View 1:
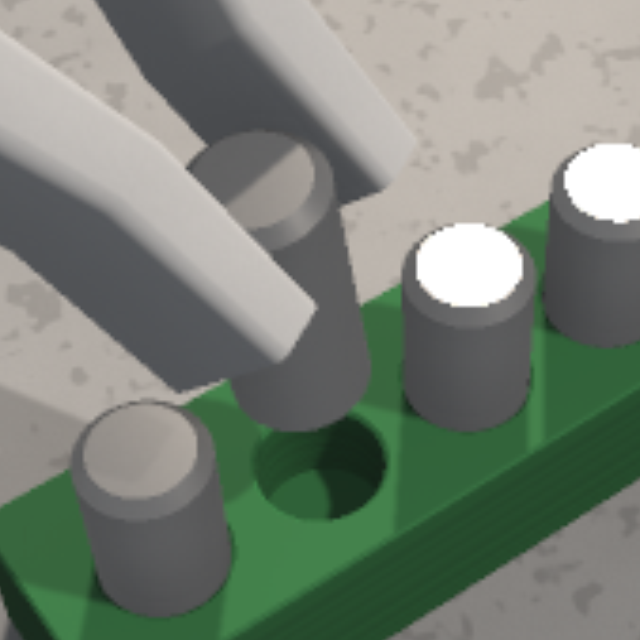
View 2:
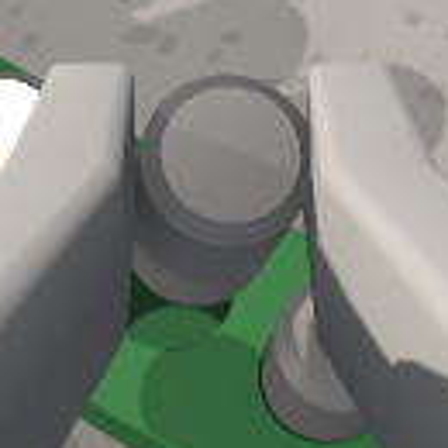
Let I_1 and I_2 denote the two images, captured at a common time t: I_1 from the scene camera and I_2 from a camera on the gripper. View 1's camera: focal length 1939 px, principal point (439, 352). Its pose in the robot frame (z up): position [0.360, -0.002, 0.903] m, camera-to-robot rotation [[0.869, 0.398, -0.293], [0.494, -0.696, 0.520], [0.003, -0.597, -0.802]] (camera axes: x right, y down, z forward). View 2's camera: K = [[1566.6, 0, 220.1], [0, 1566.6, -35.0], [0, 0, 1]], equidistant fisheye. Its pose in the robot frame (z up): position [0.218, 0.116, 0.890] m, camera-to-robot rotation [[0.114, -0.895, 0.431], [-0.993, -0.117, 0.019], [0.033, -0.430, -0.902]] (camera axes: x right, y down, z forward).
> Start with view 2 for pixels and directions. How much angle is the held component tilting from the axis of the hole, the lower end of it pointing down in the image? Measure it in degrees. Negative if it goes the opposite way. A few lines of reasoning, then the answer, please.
Lower end at (195, 237)
30 mm back along its center line: (219, 180)
If it were straight, that would be at (200, 163)
The difference has a component of 16.9 px down in the image
At about 8.74 px/mm, that's 16.9 / 8.74 = 1.9 mm
Its top leans asin(1.9 / 30) = 4° that way, so its lower end points up in the image
Answer: -4
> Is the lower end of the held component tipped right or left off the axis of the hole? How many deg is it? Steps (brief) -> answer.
Lower end at (195, 237)
30 mm back along its center line: (219, 180)
If it were straight, that would be at (200, 163)
The difference has a component of 19.4 px right
At about 9.21 px/mm, that's 19.4 / 9.21 = 2.1 mm
Its top leans asin(2.1 / 30) = 4° that way, so its lower end points left
Answer: 4° left
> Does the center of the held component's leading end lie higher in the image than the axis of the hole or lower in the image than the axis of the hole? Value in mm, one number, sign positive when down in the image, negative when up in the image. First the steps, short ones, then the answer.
Lower end at (195, 237), hole at (171, 283)
Gap along the axis ≈ 23.8 mm
Pushed straight in, it lands at (192, 282)
Its miss has a component of 1.3 px up in the image
Scale that way ≈ 6.84 px/mm
Offset = 1.3 / 6.84 = 0.2 mm
Answer: -0.2
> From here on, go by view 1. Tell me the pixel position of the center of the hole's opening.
(319, 462)
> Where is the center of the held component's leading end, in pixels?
(303, 380)
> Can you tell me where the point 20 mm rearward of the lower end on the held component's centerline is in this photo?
(279, 290)
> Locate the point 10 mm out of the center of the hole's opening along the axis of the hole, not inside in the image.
(316, 422)
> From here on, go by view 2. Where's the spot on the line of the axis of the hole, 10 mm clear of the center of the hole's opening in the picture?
(171, 265)
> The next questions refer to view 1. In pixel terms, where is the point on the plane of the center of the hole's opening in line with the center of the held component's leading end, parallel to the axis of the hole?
(312, 479)
